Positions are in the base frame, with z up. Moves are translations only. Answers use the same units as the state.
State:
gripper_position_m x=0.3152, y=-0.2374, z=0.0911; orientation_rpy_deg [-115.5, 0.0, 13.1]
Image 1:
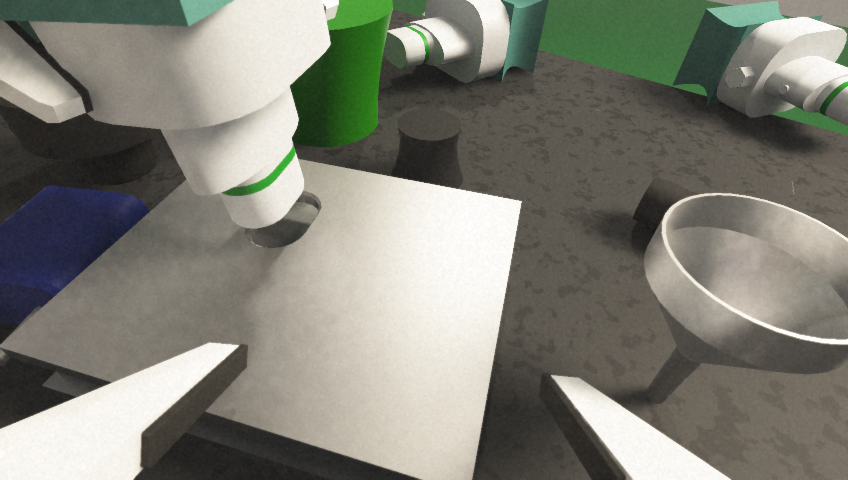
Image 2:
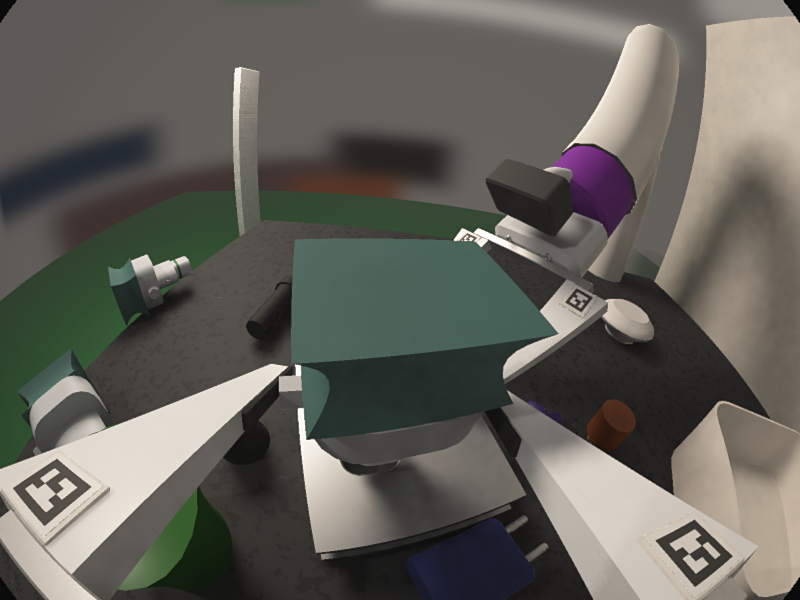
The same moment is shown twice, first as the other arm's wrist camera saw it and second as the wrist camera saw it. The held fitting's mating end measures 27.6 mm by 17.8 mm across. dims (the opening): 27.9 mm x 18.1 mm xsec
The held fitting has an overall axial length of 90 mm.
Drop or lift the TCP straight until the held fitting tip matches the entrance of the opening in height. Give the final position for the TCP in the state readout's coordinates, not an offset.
x=0.3152, y=-0.2374, z=0.0818
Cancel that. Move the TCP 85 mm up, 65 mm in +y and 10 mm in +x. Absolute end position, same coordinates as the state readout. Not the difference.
x=0.3252, y=-0.1724, z=0.1761
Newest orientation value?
[-115.5, 0.0, 13.1]
